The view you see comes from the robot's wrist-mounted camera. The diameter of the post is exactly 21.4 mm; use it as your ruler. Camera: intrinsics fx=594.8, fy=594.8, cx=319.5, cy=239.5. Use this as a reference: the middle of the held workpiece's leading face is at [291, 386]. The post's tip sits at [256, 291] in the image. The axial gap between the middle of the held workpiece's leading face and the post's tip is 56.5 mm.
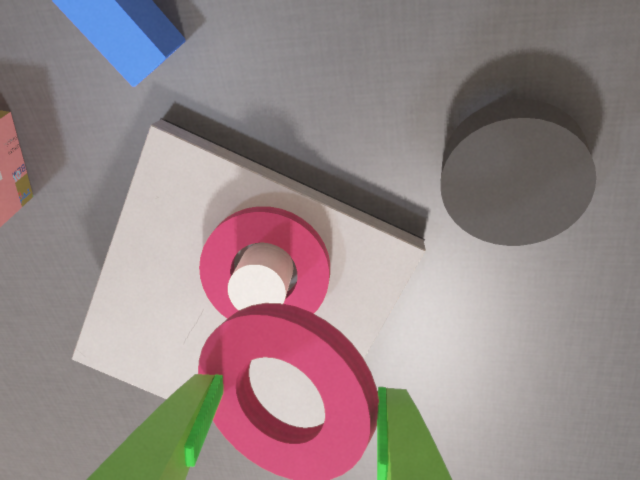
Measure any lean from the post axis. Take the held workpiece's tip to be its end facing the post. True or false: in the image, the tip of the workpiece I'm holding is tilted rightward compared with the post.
True
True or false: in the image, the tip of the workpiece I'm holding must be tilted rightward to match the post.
False
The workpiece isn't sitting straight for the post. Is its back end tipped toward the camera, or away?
Away
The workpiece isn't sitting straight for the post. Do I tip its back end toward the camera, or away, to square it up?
Toward
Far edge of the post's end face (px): [249, 315]
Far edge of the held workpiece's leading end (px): [271, 449]
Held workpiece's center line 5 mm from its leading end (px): [283, 396]
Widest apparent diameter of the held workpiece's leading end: 187 px
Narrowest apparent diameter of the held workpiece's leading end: 136 px
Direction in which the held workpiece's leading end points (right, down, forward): [0.41, -0.35, 0.84]
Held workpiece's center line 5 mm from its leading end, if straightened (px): [289, 397]
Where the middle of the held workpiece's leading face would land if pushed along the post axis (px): [311, 295]
